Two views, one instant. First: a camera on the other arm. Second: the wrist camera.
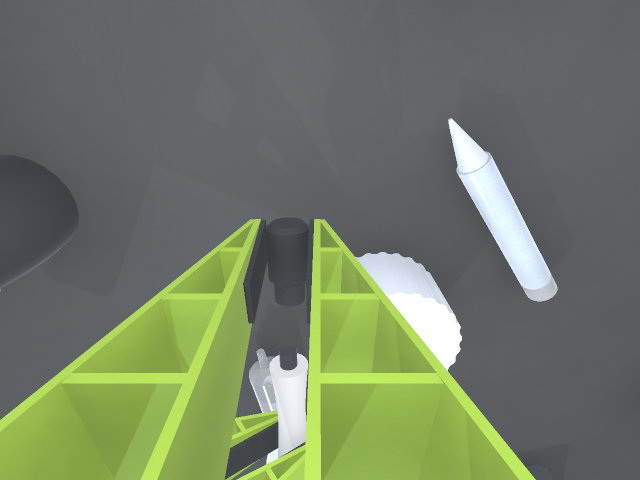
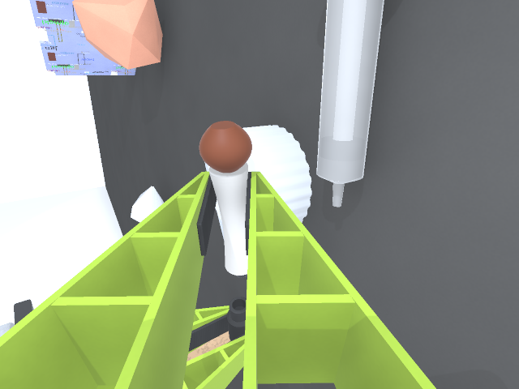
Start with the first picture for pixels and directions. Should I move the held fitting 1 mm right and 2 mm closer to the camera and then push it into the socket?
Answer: Not yet. Tilt the held fitting's tail end 2.2° farther from the camera, pivoting on its leading end. Then make that move, and guide it straight in.
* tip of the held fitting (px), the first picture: (287, 350)
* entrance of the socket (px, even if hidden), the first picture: (290, 299)
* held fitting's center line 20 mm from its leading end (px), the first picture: (291, 400)
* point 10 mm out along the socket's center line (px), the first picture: (291, 327)
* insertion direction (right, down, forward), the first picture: [0.00, -0.93, -0.37]
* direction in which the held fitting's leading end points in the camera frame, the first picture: [-0.02, -0.94, -0.34]
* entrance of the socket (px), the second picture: (239, 304)
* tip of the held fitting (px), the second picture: (242, 272)
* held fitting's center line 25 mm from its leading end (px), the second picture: (235, 224)
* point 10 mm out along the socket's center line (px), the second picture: (237, 289)
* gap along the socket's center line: 20 mm
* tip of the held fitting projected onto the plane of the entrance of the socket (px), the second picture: (244, 304)
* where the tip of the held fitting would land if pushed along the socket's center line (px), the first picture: (285, 296)
